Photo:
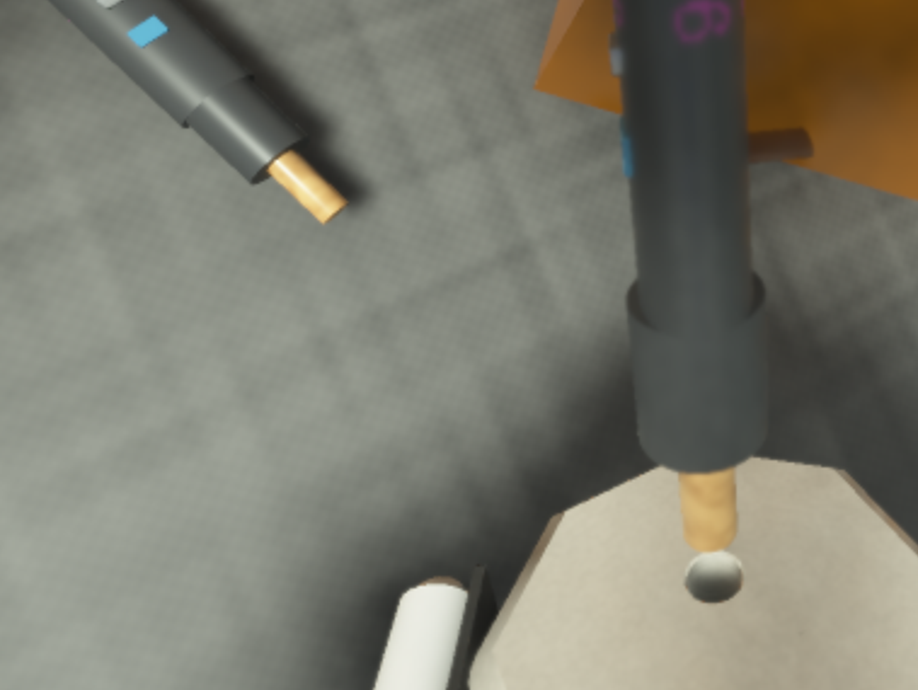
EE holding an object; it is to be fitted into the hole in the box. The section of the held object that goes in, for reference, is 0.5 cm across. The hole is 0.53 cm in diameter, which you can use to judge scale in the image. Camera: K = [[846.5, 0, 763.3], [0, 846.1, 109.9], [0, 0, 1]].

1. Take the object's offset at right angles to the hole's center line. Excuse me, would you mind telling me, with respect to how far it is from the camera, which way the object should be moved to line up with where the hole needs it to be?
Farther from the camera
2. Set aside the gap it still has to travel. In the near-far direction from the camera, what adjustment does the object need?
Move it farther from the camera.
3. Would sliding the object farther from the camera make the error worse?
No
